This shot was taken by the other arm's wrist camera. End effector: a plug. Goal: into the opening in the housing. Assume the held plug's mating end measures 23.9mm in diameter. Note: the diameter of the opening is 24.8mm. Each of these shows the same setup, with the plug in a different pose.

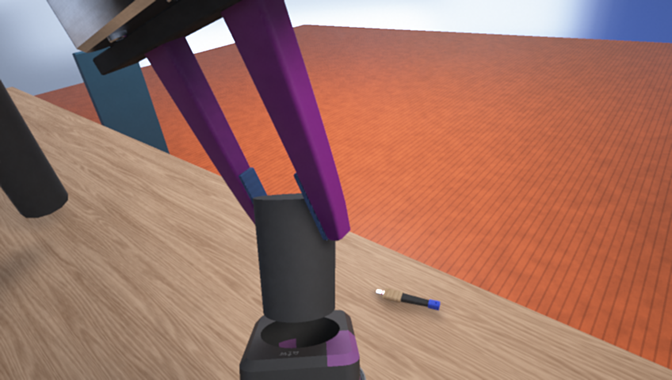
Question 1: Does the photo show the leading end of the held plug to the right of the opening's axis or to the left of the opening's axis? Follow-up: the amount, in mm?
0.0 mm

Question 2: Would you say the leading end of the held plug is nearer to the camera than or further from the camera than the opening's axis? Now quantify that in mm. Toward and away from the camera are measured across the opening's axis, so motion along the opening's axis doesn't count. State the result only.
0.0 mm

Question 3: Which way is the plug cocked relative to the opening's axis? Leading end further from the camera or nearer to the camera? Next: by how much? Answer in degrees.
0°

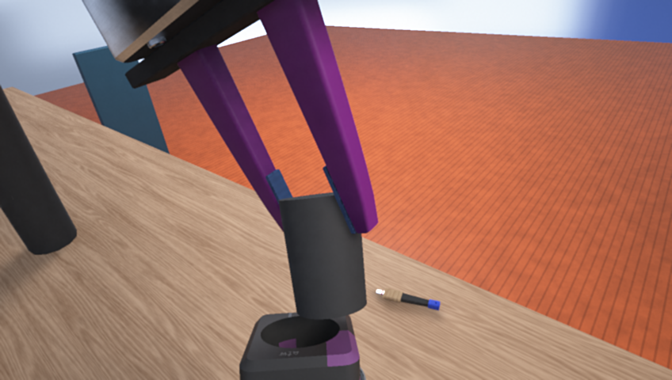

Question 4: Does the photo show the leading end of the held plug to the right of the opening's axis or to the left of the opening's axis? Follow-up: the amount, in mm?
10.1 mm right

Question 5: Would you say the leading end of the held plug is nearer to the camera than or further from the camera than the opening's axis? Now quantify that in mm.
0.6 mm further

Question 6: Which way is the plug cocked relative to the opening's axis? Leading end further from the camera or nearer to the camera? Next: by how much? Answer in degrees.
2° nearer

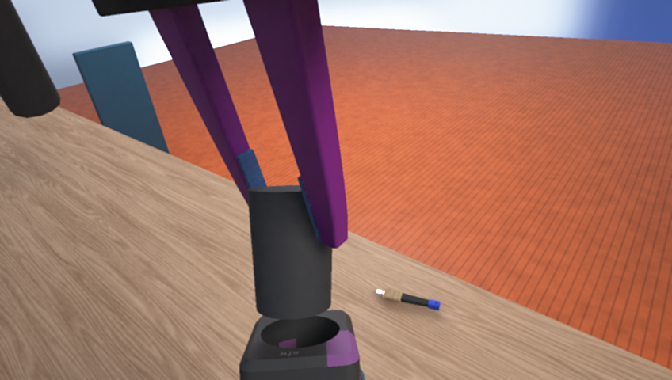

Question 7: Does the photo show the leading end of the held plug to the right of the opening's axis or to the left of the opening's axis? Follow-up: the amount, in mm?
1.6 mm left

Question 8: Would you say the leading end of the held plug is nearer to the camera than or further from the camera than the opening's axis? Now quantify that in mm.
4.0 mm nearer

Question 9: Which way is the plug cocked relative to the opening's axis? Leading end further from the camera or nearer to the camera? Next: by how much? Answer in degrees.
1° further

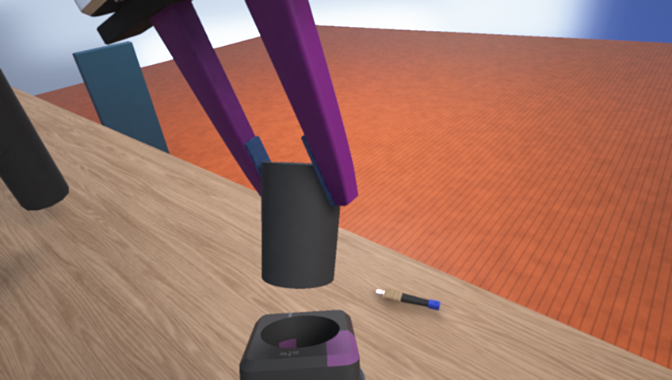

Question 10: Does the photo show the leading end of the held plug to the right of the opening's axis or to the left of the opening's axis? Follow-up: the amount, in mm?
0.0 mm

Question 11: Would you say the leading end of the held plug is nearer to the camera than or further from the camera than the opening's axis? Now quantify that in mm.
0.0 mm

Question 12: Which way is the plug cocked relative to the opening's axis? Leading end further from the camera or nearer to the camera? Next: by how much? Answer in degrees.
2° further

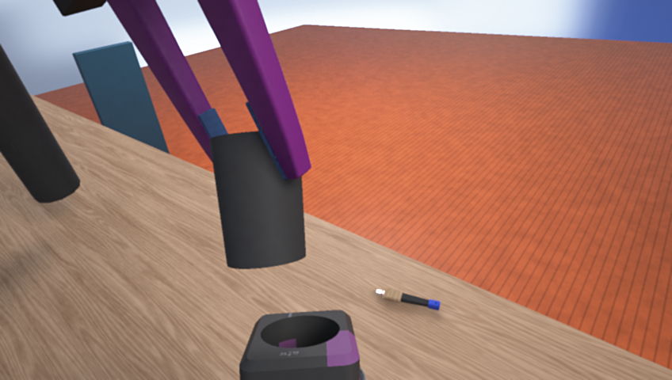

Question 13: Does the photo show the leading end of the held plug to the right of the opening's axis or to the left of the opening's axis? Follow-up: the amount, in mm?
8.9 mm left

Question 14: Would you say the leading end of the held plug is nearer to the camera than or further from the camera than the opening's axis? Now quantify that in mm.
8.0 mm nearer

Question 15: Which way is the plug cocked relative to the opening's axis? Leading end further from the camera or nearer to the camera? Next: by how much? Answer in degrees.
2° nearer

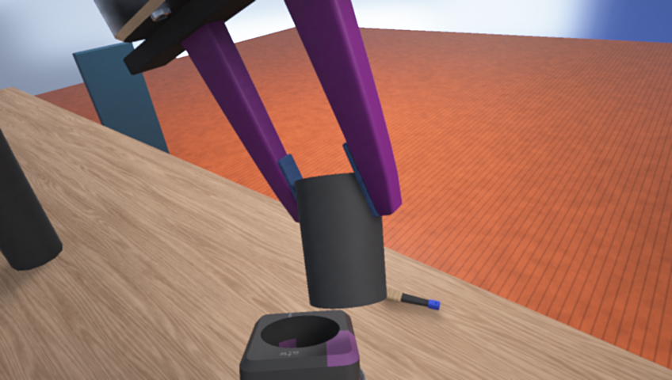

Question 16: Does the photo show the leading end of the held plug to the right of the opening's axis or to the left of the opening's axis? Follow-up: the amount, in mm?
14.8 mm right

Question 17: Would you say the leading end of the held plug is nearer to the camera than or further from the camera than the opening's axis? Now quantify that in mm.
10.2 mm nearer

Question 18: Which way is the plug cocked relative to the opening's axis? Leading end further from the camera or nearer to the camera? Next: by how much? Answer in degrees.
8° nearer

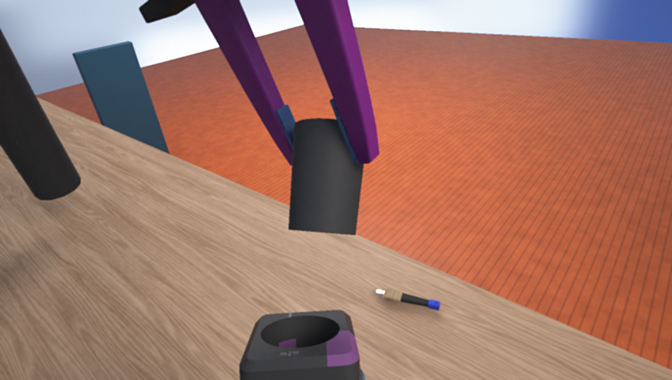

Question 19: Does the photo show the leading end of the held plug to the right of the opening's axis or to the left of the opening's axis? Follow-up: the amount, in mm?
8.3 mm right

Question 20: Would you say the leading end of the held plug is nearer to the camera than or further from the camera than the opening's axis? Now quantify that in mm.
8.0 mm further

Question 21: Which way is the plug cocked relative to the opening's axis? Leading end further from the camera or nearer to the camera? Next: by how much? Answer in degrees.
9° nearer

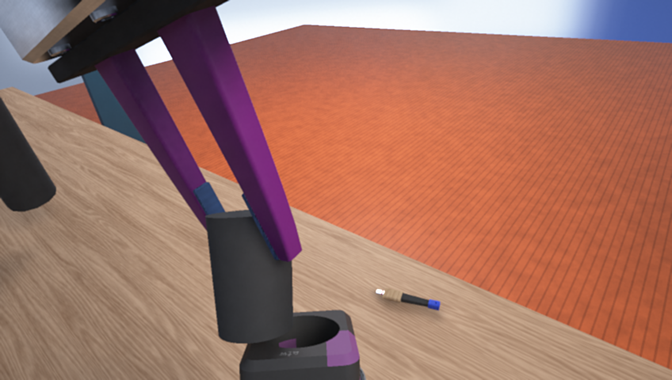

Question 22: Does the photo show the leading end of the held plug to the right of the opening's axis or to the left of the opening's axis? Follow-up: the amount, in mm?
13.4 mm left

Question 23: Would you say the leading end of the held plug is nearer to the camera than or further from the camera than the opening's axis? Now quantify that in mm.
0.9 mm nearer

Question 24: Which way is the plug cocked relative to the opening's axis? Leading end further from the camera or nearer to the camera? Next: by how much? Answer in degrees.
1° nearer
